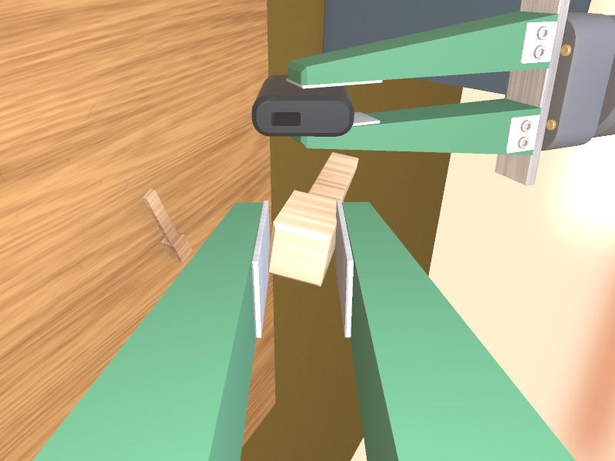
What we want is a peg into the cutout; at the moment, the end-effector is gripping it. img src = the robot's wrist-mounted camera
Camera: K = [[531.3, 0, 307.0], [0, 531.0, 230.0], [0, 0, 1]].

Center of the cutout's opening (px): (285, 119)
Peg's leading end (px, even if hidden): (344, 160)
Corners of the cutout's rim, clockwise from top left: (270, 112), (300, 112), (300, 126), (271, 126)
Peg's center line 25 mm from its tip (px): (332, 183)
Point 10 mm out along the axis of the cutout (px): (284, 125)
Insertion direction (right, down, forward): [0.00, -0.43, 0.90]
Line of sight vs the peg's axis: 20°
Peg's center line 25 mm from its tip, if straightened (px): (348, 183)
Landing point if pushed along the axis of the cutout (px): (343, 158)
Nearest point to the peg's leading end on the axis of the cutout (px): (285, 120)

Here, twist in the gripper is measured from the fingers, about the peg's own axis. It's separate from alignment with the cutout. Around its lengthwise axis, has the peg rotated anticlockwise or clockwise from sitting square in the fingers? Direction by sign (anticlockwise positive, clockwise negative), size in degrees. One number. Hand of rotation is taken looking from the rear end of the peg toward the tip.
-9

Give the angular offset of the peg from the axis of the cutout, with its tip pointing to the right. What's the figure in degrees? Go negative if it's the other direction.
12

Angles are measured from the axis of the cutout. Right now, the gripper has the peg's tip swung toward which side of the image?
Right

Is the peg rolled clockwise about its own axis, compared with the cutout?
Yes

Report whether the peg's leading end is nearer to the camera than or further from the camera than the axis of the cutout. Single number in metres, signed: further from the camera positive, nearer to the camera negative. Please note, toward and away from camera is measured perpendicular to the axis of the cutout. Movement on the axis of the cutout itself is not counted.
0.016
